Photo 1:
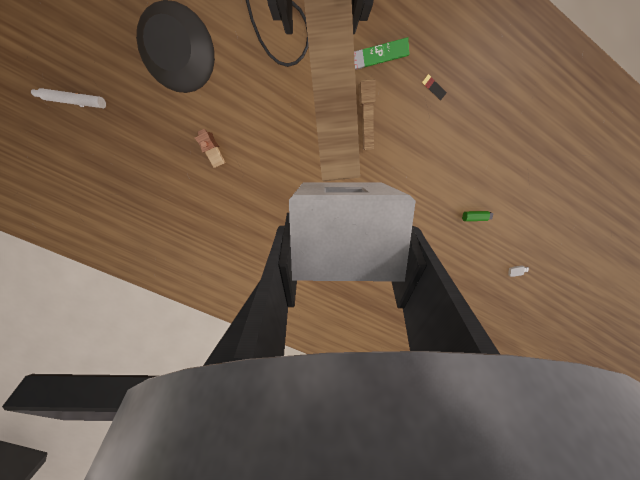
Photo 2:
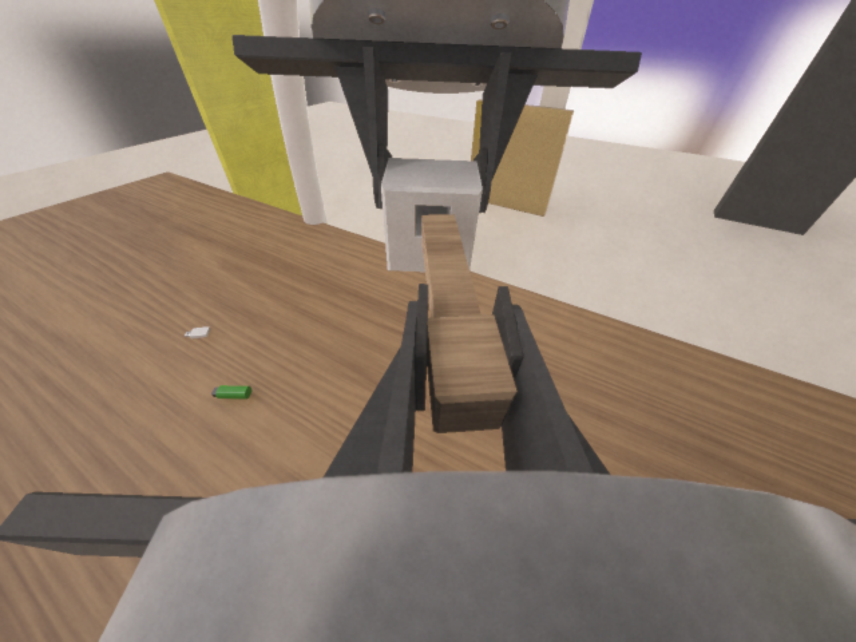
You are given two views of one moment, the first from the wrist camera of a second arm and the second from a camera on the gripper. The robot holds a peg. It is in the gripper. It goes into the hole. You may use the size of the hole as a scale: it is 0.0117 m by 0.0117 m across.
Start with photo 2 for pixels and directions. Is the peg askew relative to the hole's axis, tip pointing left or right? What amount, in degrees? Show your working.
Tip at (437, 228)
50 mm back along its center line: (458, 343)
If it were straight, that would be at (436, 341)
The difference has a component of 22.7 px right
At about 4.25 px/mm, that's 22.7 / 4.25 = 5.3 mm
Its rear end leans asin(5.3 / 50) = 6° that way, so its tip points left
=> 6° left

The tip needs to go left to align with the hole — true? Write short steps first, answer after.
Tip at (437, 228), hole at (432, 222)
Gap along the axis ≈ 3.3 mm
Pushed straight in, it lands at (437, 223)
Its miss has a component of 5.0 px right
Scale that way ≈ 2.87 px/mm
Offset = 5.0 / 2.87 = 1.7 mm
=> yes

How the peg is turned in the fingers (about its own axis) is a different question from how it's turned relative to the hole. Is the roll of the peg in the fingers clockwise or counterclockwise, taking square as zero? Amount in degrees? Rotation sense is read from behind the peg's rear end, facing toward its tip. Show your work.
Across its tip, its midline runs from (421, 229) to (453, 228)
Square in the fingers, that would run from (421, 229) to (453, 228)
So it's rolled about 0°
=> 0°
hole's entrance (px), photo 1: (345, 189)
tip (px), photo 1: (339, 178)
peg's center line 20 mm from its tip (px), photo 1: (334, 103)
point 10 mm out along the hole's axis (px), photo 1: (346, 154)
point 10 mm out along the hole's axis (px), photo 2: (432, 238)
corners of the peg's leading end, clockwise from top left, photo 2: (421, 214), (454, 213), (451, 241), (421, 242)
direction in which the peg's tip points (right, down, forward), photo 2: [-0.08, -0.74, 0.67]
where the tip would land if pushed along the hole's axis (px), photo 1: (339, 189)

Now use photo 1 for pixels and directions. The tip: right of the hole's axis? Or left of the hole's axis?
left

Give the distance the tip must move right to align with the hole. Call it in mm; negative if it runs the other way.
1.8
